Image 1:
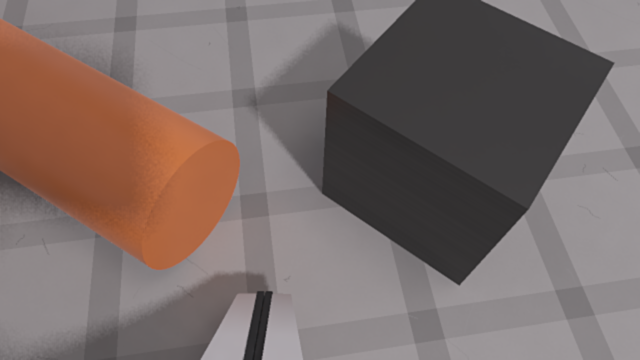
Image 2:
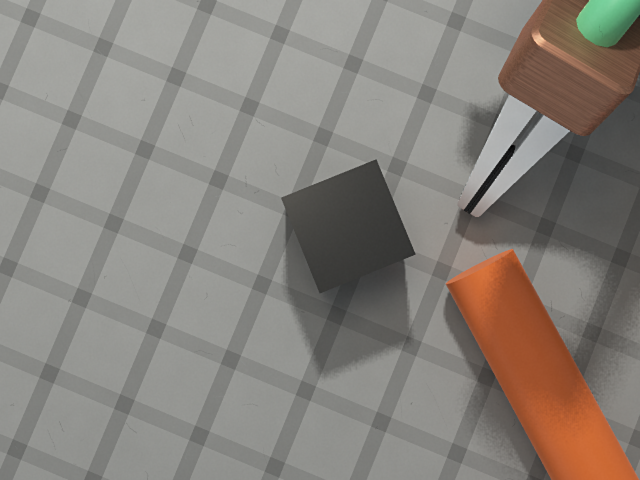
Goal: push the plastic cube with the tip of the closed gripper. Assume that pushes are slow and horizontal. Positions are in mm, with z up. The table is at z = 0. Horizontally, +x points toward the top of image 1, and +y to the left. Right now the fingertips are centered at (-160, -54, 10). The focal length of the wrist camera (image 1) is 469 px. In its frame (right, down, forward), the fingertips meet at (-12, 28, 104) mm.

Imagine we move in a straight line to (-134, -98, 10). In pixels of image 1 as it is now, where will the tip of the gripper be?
(446, 203)

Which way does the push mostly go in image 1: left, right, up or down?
right

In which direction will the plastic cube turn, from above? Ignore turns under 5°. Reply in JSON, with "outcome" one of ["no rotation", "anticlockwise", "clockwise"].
{"outcome": "anticlockwise"}
